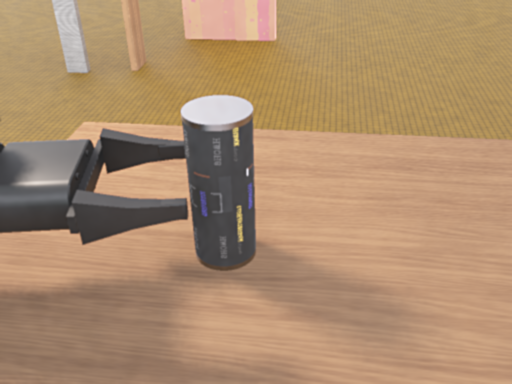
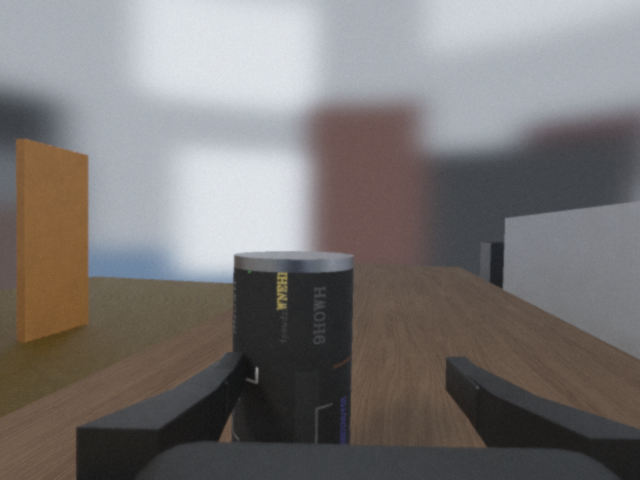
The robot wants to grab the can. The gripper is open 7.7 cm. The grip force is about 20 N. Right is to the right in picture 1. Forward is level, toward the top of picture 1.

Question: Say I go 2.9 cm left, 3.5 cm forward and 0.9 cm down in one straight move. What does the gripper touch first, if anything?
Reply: Nothing
